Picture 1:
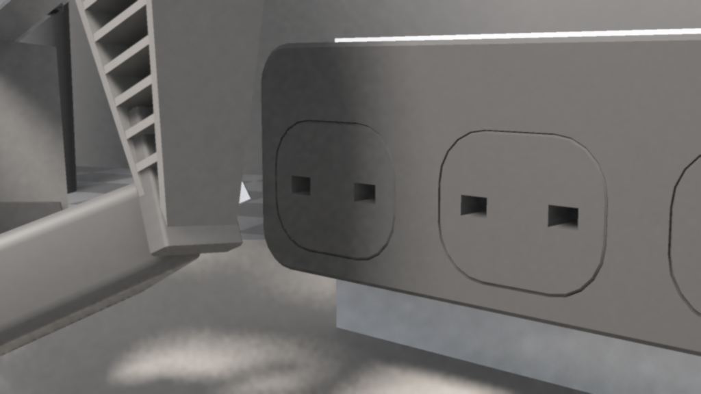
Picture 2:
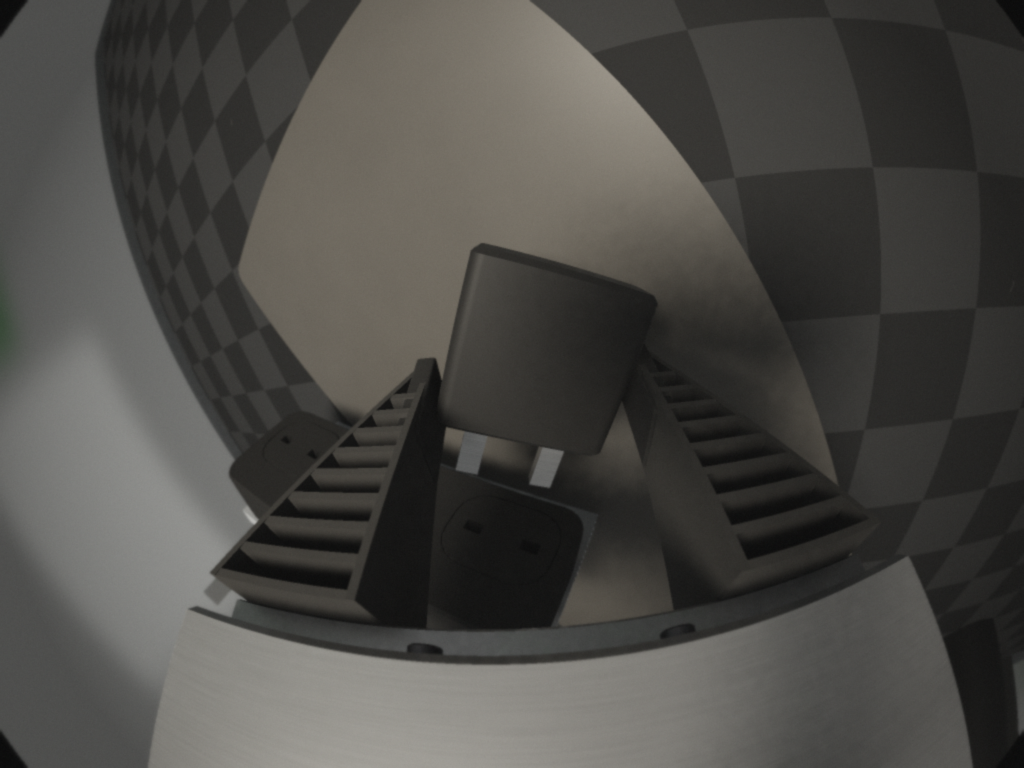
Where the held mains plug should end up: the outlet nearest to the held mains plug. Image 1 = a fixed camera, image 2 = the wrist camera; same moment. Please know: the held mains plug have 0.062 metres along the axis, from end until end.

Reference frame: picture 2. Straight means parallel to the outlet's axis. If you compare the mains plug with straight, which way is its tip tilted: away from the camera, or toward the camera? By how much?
Toward the camera, 10.4 degrees
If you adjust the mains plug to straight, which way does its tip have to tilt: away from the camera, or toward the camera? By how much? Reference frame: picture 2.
Away from the camera, 10.4 degrees
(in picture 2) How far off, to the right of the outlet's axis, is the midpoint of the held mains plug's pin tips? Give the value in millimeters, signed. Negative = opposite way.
1.3
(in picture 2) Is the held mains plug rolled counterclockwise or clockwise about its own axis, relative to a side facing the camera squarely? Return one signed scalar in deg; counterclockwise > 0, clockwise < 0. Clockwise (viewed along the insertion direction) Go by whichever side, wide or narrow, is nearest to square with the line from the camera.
11.0
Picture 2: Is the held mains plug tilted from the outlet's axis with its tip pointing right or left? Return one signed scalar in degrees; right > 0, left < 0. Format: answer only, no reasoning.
-15.1
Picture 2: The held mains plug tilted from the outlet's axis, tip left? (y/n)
Yes
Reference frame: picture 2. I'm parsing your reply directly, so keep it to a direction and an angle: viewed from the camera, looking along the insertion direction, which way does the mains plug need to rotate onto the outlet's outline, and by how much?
clockwise 23.8°
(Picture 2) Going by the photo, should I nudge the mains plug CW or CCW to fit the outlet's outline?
Nudge it 23.8° CW.
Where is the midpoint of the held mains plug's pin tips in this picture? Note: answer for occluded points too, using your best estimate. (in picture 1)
(224, 206)
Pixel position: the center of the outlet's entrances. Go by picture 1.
(331, 189)
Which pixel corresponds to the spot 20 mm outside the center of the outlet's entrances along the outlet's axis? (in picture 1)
(270, 197)
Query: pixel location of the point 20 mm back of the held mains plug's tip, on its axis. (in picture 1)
(144, 239)
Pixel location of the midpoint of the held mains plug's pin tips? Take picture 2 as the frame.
(503, 476)
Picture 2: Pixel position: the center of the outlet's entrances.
(501, 536)
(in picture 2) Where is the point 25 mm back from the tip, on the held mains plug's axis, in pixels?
(525, 403)
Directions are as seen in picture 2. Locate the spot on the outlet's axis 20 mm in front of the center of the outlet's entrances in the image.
(499, 503)
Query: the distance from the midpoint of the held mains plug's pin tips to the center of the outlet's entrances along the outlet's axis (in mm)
32.8
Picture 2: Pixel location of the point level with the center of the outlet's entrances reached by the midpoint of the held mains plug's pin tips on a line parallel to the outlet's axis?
(504, 536)
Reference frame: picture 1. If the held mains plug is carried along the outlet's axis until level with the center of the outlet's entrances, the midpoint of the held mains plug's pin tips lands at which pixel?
(328, 191)
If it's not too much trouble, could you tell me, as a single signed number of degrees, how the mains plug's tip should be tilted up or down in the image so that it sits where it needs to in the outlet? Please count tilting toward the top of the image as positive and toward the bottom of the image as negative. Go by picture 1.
-13.7°
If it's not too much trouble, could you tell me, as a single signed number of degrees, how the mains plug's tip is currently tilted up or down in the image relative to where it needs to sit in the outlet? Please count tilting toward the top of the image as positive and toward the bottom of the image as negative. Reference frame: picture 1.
+13.7°
